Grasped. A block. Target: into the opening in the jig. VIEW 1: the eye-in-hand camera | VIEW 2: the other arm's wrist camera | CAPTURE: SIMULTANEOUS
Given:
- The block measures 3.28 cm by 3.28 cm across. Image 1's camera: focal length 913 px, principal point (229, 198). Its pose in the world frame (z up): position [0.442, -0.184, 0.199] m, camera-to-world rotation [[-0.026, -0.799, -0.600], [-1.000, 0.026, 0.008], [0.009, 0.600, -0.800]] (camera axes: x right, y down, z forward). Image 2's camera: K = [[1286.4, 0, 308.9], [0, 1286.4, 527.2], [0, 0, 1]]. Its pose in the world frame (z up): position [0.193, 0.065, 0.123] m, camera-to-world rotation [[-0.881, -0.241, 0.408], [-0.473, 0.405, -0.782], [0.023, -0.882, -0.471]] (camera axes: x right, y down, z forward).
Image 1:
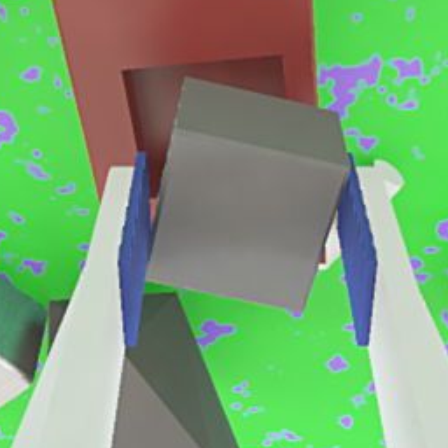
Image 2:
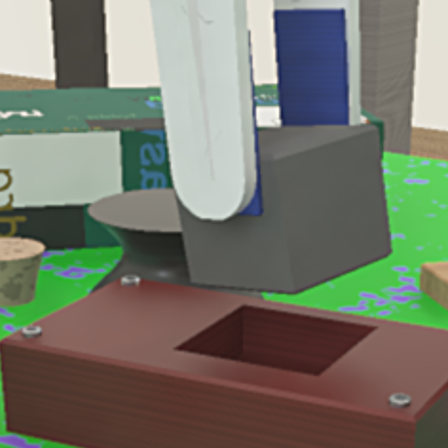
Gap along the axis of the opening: 13.6 mm
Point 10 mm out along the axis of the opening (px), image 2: (278, 295)

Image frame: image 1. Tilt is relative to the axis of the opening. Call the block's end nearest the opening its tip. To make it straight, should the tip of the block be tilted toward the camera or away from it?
The tip should be tilted 10° toward the camera.

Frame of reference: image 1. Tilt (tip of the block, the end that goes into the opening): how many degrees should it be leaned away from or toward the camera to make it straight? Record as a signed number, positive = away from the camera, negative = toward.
-10°
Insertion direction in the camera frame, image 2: [-0.02, 0.88, 0.47]
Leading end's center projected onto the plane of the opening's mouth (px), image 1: (242, 128)

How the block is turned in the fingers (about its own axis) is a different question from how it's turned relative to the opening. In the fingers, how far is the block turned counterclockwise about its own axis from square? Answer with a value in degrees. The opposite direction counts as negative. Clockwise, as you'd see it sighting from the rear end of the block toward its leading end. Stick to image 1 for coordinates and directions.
-13
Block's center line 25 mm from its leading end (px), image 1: (242, 216)
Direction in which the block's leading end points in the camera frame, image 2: [0.14, 0.90, 0.41]
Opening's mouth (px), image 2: (278, 337)

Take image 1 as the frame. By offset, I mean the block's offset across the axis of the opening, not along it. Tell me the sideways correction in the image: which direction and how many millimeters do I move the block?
Left, 7.1 mm
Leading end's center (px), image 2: (292, 271)
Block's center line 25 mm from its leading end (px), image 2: (275, 160)
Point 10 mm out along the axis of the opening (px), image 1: (210, 155)
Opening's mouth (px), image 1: (211, 130)

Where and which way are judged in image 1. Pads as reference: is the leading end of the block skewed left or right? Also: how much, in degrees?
Right, 1°

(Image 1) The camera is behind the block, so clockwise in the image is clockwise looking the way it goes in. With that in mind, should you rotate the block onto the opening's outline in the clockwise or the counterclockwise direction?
Rotate it in the counterclockwise direction.

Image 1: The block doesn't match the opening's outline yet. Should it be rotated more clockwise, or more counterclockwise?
It should be rotated more counterclockwise.
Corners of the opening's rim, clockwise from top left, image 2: (172, 349), (243, 304), (378, 327), (318, 376)

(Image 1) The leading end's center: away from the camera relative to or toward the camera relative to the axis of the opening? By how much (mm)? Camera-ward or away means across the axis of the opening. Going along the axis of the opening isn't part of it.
Toward, 0.6 mm

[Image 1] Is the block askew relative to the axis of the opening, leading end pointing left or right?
Right

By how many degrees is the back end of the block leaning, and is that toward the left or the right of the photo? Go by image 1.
2°, toward the left.
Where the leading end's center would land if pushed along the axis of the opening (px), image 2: (291, 328)
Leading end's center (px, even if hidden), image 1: (243, 162)
